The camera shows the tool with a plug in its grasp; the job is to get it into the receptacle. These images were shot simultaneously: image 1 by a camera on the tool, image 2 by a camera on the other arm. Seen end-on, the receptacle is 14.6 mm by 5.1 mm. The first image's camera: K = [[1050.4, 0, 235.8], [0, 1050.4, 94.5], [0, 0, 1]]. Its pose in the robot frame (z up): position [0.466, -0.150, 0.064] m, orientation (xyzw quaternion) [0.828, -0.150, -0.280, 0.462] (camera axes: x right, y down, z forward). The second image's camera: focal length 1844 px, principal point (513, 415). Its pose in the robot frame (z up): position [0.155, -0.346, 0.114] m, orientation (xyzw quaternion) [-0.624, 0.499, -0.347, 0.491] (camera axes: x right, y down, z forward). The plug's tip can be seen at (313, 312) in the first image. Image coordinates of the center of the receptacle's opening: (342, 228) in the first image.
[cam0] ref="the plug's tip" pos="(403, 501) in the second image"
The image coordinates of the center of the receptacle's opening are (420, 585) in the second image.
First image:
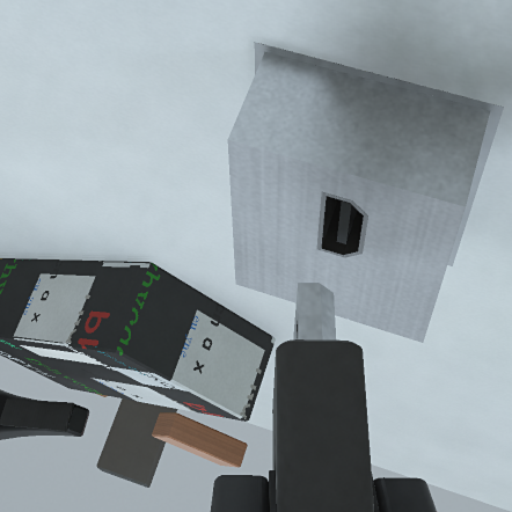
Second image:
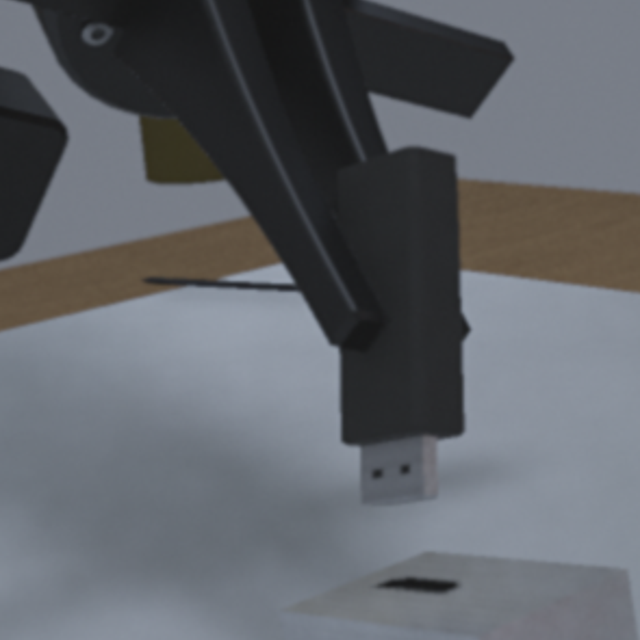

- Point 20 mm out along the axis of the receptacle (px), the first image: (296, 365)
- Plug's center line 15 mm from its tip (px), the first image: (317, 424)
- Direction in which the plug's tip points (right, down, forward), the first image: [0.02, -0.73, 0.68]
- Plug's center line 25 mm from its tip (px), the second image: (399, 333)
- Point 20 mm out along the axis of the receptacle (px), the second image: (396, 453)
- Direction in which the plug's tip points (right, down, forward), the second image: [0.03, 0.99, -0.15]
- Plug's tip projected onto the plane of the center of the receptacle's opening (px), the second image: (418, 585)
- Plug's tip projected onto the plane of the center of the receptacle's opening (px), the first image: (341, 227)
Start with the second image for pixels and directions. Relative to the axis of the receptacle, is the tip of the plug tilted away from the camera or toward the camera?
Toward
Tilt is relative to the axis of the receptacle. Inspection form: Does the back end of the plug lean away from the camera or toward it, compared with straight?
The back end leans 18° away from the camera.
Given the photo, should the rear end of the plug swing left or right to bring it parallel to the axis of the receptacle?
Left
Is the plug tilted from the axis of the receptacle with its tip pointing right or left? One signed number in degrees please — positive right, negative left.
-9
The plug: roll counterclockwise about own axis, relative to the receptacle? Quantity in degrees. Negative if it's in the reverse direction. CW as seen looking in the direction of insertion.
0
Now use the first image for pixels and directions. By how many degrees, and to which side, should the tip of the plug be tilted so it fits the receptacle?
18° to the right
